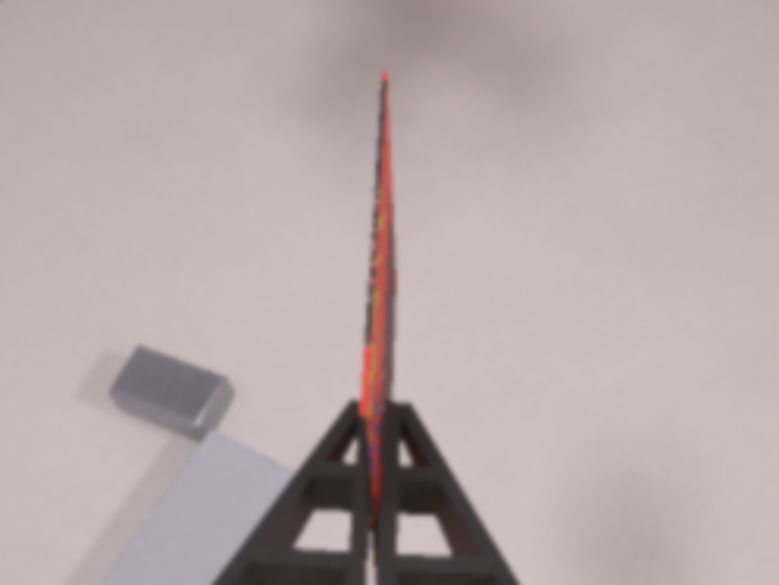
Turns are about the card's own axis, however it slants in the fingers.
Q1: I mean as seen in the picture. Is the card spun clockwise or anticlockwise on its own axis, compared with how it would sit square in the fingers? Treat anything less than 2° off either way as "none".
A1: Anticlockwise
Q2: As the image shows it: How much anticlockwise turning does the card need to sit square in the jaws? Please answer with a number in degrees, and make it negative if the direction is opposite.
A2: -4
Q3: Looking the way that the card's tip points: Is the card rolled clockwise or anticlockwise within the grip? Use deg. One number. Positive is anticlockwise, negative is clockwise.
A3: 4
